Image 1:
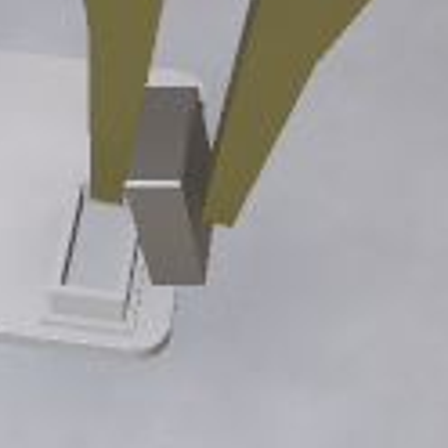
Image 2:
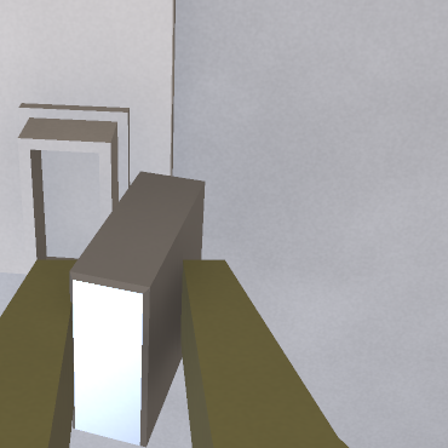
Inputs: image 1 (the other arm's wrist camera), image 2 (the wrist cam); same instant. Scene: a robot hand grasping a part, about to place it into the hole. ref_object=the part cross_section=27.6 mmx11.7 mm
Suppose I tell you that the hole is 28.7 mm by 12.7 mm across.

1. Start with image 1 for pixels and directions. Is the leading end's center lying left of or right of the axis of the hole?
Right
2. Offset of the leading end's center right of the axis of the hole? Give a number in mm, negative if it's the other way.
20
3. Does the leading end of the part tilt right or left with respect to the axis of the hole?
Right
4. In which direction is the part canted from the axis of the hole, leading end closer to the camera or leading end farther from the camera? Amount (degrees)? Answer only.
3.9° closer
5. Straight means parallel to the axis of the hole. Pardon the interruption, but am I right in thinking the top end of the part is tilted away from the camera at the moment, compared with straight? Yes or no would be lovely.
Yes
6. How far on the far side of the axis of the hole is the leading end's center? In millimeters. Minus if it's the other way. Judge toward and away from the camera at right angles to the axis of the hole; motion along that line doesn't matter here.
-3
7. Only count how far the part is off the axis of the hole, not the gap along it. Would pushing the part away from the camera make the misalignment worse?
No
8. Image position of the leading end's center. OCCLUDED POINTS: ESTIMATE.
[186, 237]
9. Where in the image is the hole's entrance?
[99, 234]
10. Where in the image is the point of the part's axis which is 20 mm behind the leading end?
[172, 178]
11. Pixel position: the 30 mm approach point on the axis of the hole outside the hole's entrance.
[97, 151]
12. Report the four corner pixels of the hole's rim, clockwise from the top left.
[82, 182], [135, 188], [117, 291], [60, 284]
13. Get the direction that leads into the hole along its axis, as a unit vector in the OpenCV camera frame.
[-0.01, 0.67, 0.74]
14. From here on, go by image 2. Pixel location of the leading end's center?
[171, 242]
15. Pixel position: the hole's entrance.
[67, 219]
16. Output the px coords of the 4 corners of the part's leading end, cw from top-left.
[145, 173], [201, 182], [195, 309], [143, 298]
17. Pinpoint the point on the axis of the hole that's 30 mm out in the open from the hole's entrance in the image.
[29, 324]
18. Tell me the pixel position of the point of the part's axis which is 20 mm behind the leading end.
[137, 306]
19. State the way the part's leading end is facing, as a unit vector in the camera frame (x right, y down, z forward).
[0.31, -0.33, 0.89]
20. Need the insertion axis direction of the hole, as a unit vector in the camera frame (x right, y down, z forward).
[0.12, -0.38, 0.92]
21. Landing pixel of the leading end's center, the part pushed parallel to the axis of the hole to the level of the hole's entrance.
[173, 229]
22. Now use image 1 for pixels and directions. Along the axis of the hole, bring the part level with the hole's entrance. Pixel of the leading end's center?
[185, 248]
